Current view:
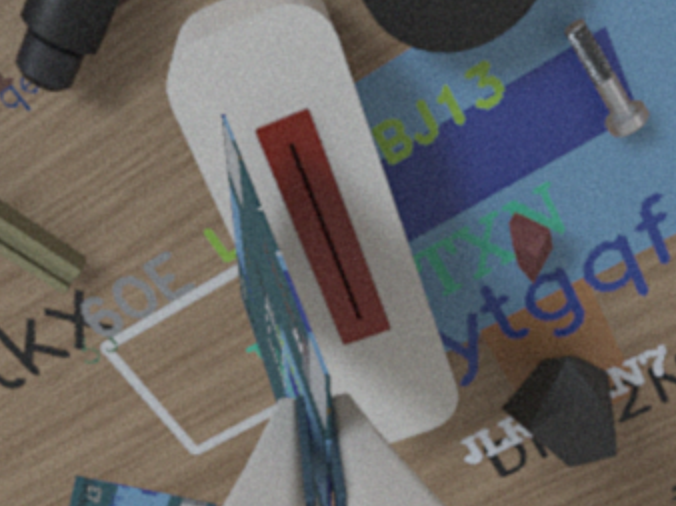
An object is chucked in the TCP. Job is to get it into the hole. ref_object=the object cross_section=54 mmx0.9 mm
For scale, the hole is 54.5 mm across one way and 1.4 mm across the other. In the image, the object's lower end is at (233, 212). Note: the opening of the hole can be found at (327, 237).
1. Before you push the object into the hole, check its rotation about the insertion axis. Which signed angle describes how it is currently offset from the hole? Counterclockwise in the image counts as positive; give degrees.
-16.7°

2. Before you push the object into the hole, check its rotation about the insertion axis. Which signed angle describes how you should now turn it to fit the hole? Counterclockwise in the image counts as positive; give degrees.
+16.7°

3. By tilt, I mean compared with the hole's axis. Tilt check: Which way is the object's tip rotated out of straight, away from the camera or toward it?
The tip is rotated 13.0° toward the camera.

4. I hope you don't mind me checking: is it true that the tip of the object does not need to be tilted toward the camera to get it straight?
Yes

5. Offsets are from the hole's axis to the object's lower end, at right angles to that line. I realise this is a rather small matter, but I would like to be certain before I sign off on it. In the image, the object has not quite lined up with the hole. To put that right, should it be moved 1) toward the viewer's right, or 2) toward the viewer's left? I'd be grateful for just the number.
1

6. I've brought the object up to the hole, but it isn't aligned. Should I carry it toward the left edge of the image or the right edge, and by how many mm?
The right edge, 23 mm

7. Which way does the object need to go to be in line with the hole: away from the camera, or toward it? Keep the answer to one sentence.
It needs to go away from the camera.
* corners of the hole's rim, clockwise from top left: (289, 148), (294, 146), (361, 315), (356, 317)
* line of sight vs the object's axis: 36.1°
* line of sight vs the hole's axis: 24.8°
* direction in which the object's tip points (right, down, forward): [-0.23, -0.69, 0.68]
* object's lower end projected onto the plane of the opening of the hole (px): (233, 195)
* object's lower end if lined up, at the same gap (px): (331, 255)
